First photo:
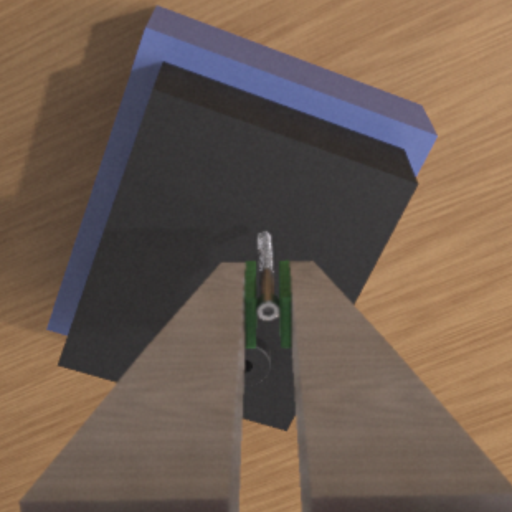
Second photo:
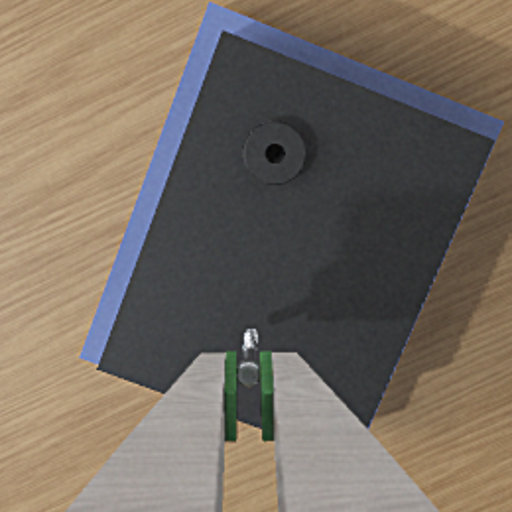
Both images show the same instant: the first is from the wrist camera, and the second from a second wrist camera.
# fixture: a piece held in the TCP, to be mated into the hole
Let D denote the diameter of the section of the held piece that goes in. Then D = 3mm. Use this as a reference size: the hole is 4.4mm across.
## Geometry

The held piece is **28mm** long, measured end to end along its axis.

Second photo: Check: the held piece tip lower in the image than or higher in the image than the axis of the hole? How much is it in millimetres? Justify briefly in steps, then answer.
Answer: Tip at (251, 335), hole at (275, 153)
Gap along the axis ≈ 2.5 mm
Pushed straight in, it lands at (251, 331)
Its miss has a component of 178.0 px toward the bottom of the picture
Scale that way ≈ 4.5 px/mm
Offset = 178.0 / 4.5 = 39.6 mm
Answer: lower, 39.6 mm

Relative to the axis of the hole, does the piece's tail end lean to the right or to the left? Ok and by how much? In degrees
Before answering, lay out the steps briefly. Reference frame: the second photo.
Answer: Tip at (251, 335)
20 mm back along its center line: (249, 362)
If it were straight, that would be at (252, 364)
The difference has a component of 2.8 px to the left
At about 5.12 px/mm, that's 2.8 / 5.12 = 0.5 mm
Its tail end leans asin(0.5 / 20) = 1° that way, so its tip points to the right
Answer: left, 1 degree

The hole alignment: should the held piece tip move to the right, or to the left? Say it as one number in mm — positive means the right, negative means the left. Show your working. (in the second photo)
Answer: Tip at (251, 335), hole at (275, 153)
Gap along the axis ≈ 2.5 mm
Pushed straight in, it lands at (251, 331)
Its miss has a component of 23.3 px to the left
Scale that way ≈ 4.57 px/mm
Offset = 23.3 / 4.57 = 5.1 mm
Answer: 5.1

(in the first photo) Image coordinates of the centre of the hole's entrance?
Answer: (244, 366)

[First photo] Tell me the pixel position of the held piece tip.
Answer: (264, 236)

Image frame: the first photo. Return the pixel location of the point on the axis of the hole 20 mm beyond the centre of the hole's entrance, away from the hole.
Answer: (242, 424)

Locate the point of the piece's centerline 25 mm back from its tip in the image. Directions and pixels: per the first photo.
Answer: (267, 303)

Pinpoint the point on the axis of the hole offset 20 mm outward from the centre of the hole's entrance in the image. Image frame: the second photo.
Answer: (278, 160)

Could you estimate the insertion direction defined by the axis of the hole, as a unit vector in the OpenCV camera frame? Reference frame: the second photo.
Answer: [-0.01, -0.19, 0.98]

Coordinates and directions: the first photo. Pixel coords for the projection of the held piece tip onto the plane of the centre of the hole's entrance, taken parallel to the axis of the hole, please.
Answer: (263, 231)

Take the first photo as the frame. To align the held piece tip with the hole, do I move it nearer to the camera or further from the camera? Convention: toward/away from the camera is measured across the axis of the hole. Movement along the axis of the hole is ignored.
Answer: further
